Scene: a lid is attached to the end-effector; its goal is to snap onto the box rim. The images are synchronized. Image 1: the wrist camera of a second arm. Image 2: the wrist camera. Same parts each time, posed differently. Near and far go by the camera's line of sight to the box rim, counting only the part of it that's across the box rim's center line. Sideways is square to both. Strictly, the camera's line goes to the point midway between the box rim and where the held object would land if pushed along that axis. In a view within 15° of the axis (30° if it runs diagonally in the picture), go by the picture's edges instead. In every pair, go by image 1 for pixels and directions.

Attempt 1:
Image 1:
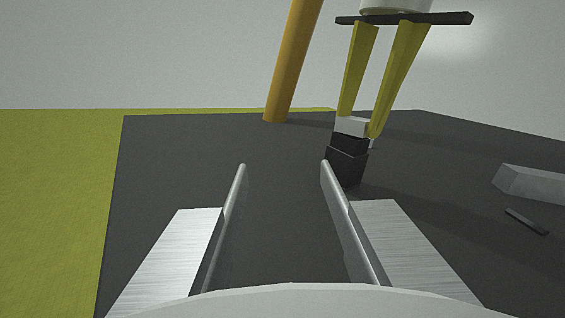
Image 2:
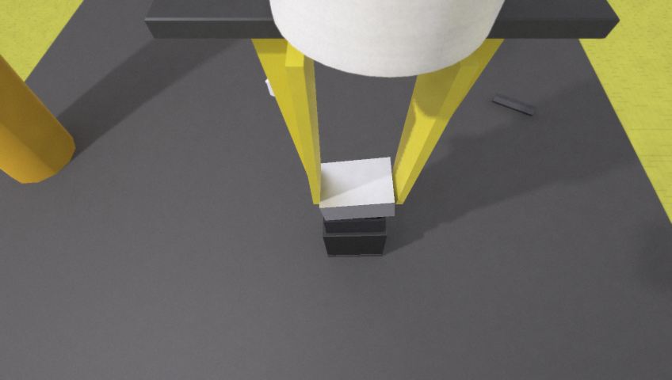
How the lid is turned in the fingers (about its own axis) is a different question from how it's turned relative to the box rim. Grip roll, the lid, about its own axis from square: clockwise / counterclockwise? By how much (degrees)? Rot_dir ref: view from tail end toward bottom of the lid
0°

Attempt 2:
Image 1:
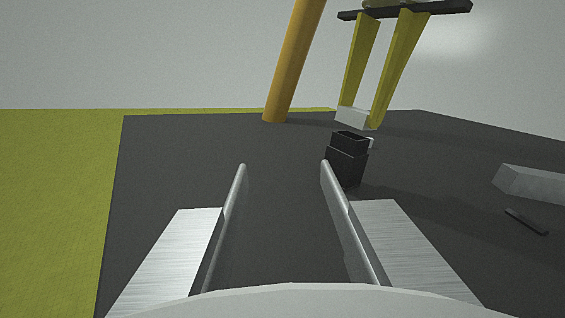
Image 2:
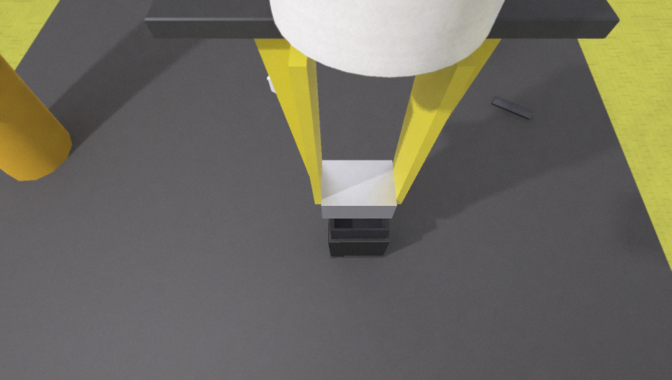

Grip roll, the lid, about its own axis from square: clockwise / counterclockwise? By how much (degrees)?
0°

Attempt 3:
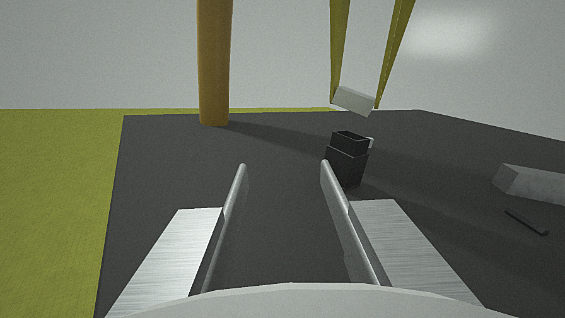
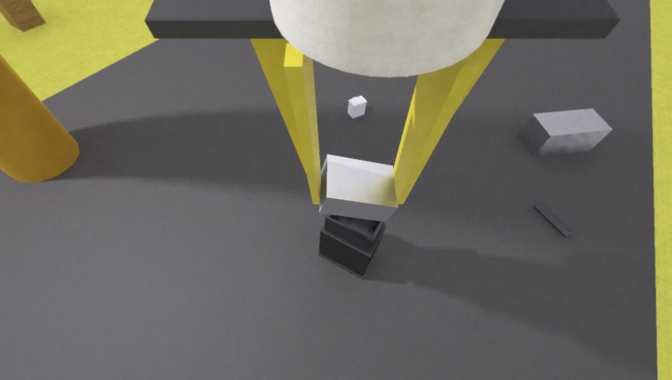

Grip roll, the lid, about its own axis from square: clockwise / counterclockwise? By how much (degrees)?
0°

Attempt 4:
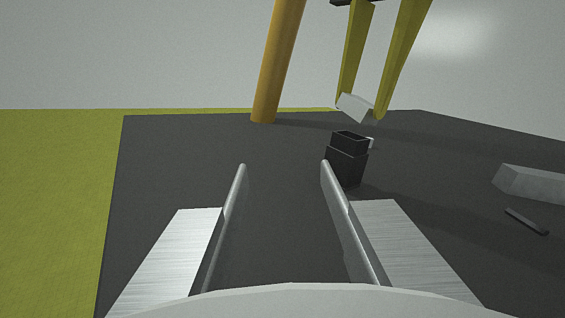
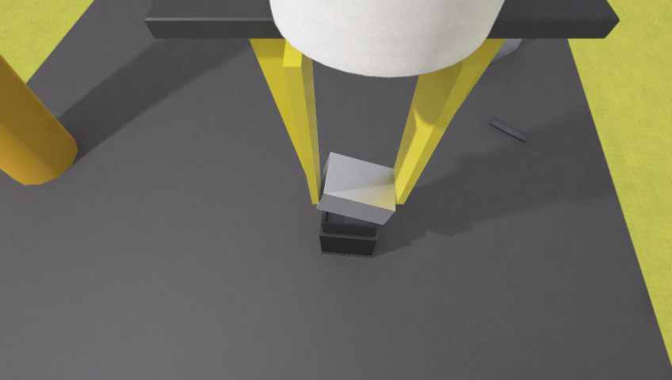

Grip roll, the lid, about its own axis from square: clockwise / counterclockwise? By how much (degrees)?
clockwise, 7°

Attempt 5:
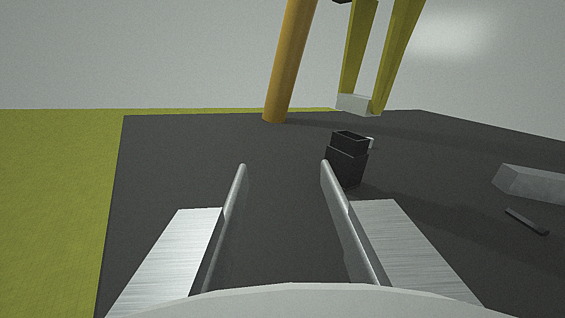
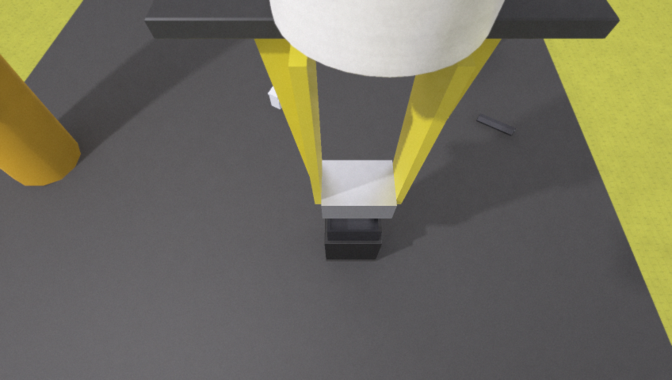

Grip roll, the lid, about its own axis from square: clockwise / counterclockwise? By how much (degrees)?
0°

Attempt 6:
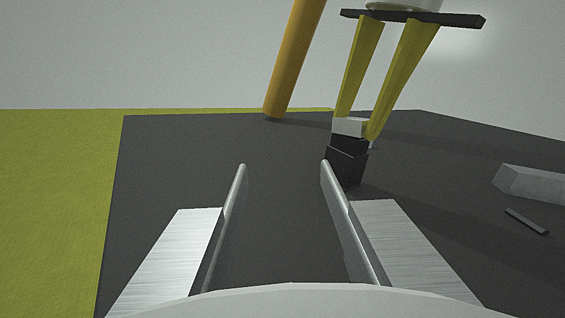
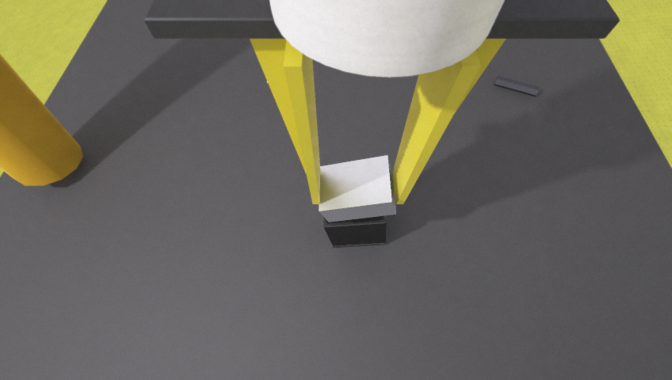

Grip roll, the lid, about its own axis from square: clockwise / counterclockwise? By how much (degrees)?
0°
